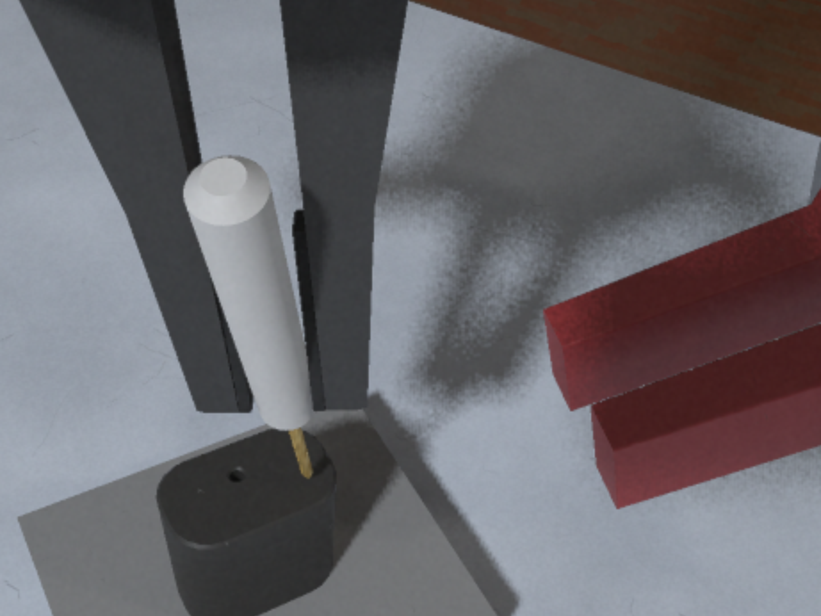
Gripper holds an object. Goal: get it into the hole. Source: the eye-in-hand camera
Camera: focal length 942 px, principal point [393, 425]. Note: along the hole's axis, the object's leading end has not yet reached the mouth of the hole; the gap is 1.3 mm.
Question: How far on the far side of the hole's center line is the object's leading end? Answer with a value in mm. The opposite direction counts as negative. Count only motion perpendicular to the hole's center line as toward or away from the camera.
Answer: -2

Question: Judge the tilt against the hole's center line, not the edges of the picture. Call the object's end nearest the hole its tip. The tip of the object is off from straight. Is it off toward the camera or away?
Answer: away

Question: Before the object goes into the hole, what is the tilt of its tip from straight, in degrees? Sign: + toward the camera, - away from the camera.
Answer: -12°
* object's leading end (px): [308, 477]
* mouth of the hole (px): [236, 474]
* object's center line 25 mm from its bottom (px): [292, 419]
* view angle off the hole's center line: 34°
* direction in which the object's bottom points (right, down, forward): [0.02, 0.41, 0.91]
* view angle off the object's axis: 22°
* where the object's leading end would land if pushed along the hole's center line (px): [308, 481]
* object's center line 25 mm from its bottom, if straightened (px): [309, 388]
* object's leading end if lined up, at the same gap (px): [236, 470]
